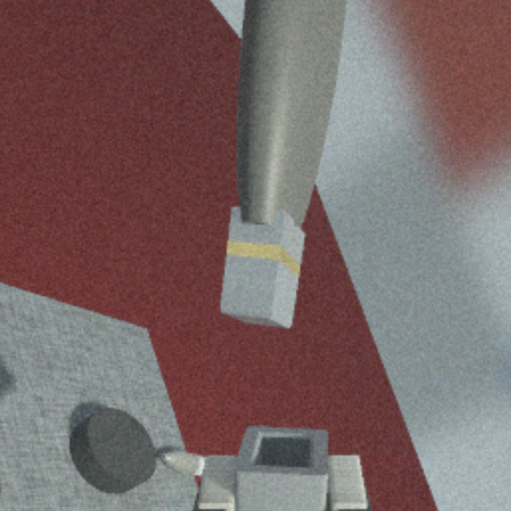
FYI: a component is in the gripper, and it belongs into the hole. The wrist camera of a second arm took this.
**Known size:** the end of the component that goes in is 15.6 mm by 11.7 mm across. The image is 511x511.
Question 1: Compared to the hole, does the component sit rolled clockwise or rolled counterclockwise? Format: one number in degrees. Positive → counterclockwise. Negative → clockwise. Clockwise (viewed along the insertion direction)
-15
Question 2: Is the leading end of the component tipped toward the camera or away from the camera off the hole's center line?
Toward
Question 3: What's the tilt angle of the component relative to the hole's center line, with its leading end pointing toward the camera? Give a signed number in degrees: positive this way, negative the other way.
18
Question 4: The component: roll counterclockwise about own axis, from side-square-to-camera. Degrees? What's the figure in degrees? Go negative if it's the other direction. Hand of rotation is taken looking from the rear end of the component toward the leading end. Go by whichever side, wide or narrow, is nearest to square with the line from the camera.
-21
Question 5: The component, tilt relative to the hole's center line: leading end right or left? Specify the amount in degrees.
8° left
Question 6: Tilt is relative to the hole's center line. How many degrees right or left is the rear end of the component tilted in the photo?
8° right.
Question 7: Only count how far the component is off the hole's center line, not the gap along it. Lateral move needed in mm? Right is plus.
6.5 mm
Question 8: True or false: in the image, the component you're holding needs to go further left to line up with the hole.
False
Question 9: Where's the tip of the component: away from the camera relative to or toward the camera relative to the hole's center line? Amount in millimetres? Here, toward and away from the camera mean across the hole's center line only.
10.0 mm away
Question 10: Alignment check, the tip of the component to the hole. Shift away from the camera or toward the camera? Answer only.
Toward
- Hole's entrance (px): (284, 448)
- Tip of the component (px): (257, 321)
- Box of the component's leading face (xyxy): [221, 312, 289, 328]
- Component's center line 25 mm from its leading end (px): (273, 199)
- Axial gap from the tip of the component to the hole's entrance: 27.4 mm
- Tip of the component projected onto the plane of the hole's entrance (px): (258, 431)
